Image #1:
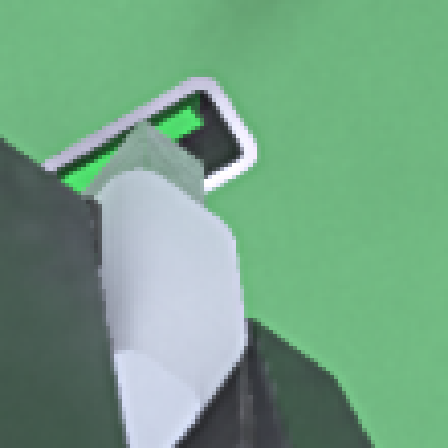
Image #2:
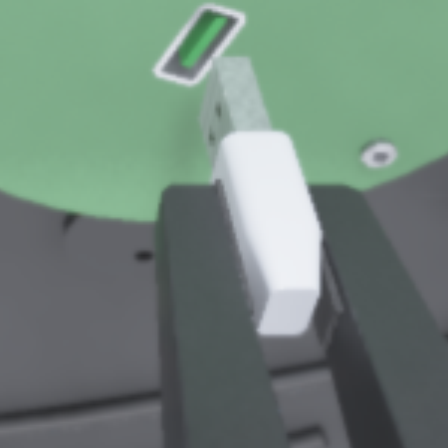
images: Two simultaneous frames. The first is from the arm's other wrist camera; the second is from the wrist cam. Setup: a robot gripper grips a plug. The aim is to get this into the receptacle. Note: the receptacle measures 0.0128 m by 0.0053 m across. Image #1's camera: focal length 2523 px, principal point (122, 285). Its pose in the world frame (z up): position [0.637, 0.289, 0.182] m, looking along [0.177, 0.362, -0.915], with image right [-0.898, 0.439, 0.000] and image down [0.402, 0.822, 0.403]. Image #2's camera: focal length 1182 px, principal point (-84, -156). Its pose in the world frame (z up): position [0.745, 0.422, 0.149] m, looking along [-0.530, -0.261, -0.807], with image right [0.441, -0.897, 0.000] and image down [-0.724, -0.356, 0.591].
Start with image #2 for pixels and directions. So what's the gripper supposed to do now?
Swing the plug's rear end 2.3° nearer to the camera, pivoting on its tip. Roll it 21.2° clockwise, as seen from its rear end. Move the plug 1.5 mm to the left. Then push it straight in.
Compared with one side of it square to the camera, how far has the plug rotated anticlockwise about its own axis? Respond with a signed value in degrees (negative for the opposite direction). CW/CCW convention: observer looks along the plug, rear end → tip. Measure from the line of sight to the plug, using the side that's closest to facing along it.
-19.4
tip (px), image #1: (109, 218)
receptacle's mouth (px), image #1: (135, 171)
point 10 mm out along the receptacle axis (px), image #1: (136, 234)
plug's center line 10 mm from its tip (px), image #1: (108, 281)
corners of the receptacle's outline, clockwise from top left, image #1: (23, 187), (204, 84), (248, 155), (68, 255)
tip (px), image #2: (223, 87)
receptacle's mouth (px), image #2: (199, 45)
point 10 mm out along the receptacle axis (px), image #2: (214, 103)
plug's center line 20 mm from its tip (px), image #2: (263, 226)
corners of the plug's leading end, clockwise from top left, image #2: (212, 55), (249, 55), (232, 118), (198, 118)
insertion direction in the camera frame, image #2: [0.00, -0.59, 0.81]
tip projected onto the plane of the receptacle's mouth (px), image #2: (210, 41)
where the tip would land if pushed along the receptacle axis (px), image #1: (109, 168)
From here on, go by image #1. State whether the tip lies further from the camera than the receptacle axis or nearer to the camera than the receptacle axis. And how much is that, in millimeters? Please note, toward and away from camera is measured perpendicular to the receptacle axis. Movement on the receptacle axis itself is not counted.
0.2 mm nearer
